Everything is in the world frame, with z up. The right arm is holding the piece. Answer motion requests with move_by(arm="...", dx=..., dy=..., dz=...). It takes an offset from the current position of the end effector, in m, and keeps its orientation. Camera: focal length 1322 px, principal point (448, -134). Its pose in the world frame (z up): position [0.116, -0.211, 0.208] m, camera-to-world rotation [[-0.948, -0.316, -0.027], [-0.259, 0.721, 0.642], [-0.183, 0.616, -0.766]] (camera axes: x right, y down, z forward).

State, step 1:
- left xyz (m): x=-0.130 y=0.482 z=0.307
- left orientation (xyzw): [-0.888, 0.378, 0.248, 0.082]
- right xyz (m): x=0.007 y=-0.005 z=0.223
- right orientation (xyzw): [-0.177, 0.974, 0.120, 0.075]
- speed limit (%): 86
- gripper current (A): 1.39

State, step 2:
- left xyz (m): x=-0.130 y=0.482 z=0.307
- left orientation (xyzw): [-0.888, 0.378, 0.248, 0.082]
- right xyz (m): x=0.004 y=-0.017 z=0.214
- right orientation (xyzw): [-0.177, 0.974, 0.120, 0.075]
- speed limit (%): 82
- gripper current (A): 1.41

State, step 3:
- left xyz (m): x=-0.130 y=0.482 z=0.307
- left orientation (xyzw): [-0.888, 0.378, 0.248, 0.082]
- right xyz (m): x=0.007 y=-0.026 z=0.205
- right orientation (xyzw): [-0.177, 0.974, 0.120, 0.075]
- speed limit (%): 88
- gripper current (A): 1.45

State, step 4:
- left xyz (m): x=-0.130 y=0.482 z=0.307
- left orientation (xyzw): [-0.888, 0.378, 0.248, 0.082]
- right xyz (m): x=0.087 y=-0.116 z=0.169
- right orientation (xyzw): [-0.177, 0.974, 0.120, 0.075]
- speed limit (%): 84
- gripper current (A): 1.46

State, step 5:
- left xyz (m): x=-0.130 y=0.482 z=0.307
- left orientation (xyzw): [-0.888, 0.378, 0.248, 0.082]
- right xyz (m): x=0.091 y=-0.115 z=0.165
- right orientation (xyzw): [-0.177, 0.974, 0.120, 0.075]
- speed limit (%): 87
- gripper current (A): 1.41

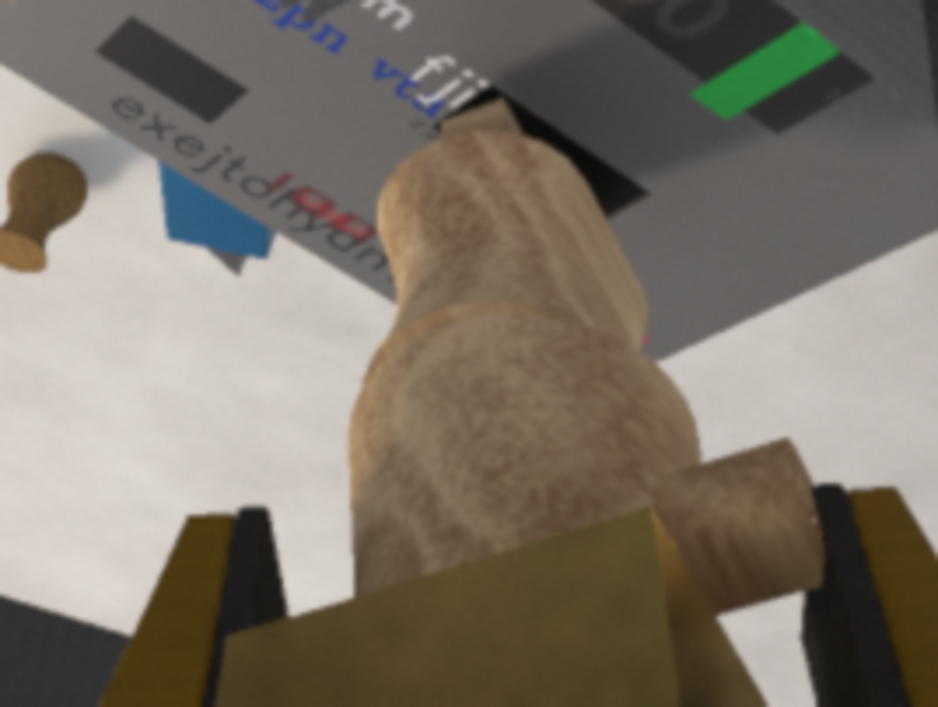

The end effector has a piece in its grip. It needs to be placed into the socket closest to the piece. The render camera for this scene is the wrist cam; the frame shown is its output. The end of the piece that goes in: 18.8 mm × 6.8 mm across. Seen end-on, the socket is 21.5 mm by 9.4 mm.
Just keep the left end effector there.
move_by(arm="left", dx=0.000, dy=0.000, dz=0.000)
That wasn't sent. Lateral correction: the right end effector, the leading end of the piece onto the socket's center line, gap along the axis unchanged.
move_by(arm="right", dx=-0.003, dy=0.000, dz=0.000)
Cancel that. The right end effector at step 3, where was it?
x=0.007 y=-0.026 z=0.205
